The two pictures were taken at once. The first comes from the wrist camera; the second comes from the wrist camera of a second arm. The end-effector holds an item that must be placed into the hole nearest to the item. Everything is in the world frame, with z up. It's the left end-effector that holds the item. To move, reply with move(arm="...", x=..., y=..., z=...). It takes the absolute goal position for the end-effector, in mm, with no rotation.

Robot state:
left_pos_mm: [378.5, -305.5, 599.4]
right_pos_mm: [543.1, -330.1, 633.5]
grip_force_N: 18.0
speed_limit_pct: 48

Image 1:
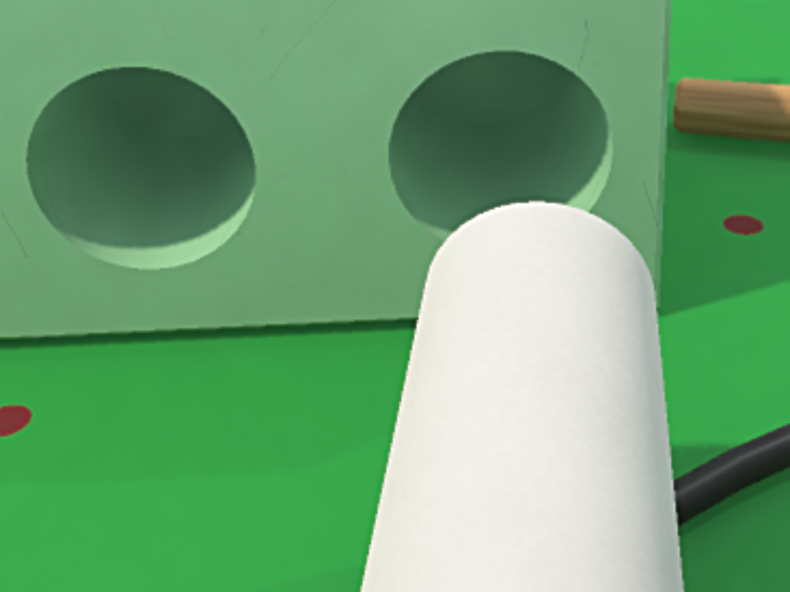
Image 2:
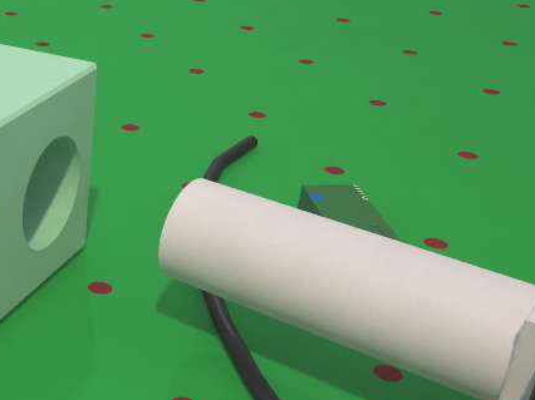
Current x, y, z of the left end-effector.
[378.5, -305.5, 599.4]
